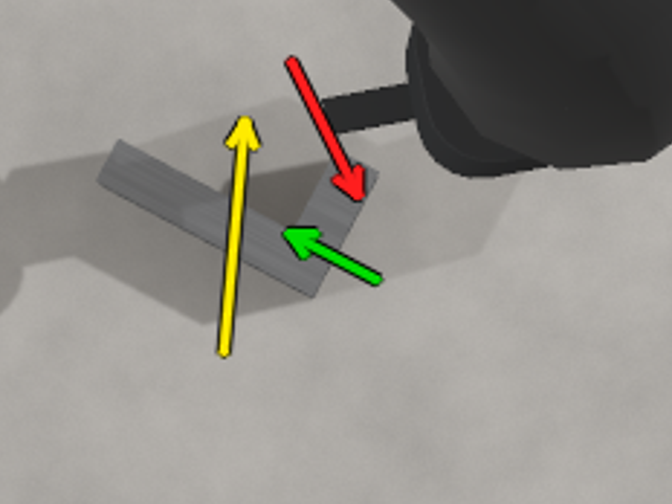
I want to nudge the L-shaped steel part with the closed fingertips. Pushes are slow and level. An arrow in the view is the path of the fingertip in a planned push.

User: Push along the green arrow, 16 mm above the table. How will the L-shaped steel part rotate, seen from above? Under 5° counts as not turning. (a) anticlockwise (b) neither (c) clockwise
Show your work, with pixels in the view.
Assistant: The push goes from [376, 279] to [289, 233].
In the view, it goes mostly left.
The center of mass is at [250, 216].
The push's line passes through the center of mass.
Pushing left, through the center of mass, slides it with almost no turn.
Answer: b
